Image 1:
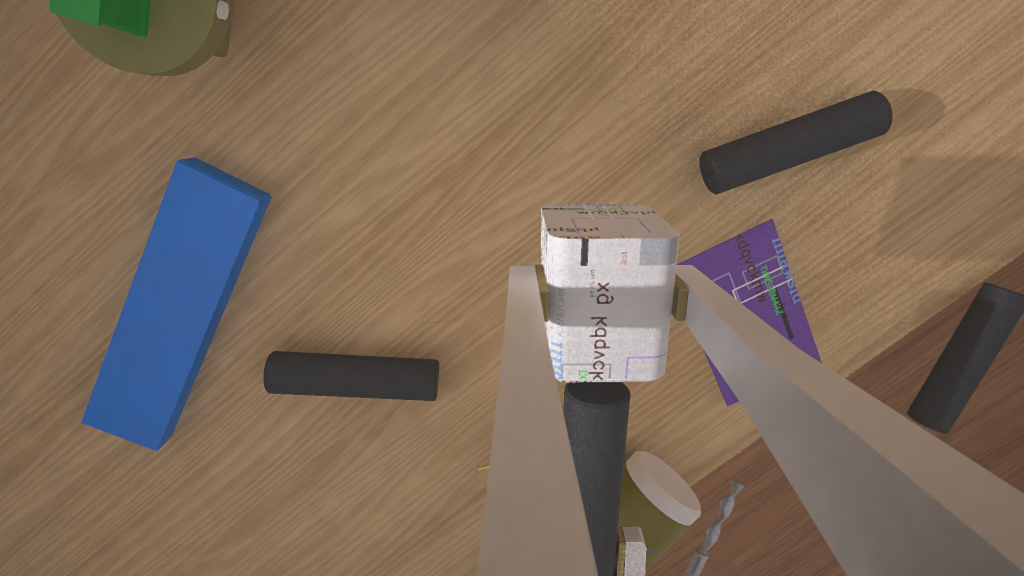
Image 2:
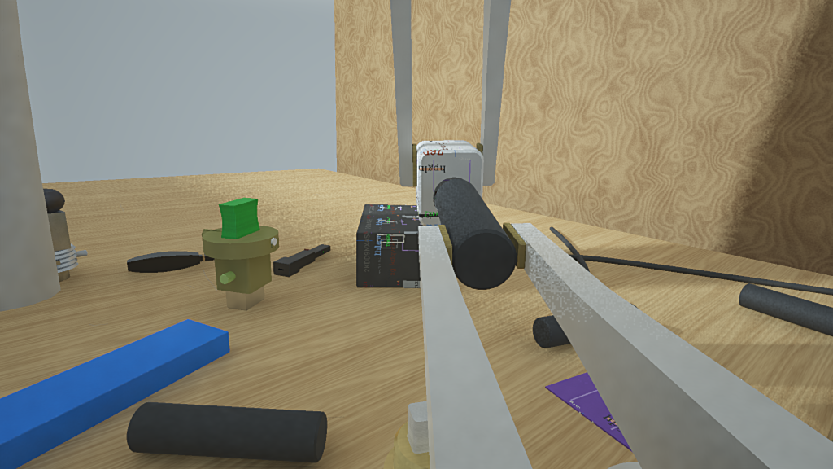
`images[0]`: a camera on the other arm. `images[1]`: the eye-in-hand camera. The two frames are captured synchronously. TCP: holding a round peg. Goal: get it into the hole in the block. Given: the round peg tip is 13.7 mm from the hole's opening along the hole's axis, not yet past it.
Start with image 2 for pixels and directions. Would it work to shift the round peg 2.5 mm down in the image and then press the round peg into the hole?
Yes. It's already straight, so go ahead.

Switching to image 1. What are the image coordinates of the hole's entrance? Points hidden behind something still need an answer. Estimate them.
(599, 344)

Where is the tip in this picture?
(597, 388)

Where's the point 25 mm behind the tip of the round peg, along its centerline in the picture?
(592, 456)

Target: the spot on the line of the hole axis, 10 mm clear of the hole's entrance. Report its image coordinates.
(597, 373)

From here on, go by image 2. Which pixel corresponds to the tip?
(456, 199)

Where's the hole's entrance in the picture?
(453, 197)

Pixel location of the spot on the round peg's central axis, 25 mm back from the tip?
(463, 213)

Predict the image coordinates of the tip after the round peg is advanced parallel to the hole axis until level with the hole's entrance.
(453, 192)

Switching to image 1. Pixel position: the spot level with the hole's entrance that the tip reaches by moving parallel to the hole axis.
(599, 348)

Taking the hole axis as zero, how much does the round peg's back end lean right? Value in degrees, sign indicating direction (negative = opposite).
-1
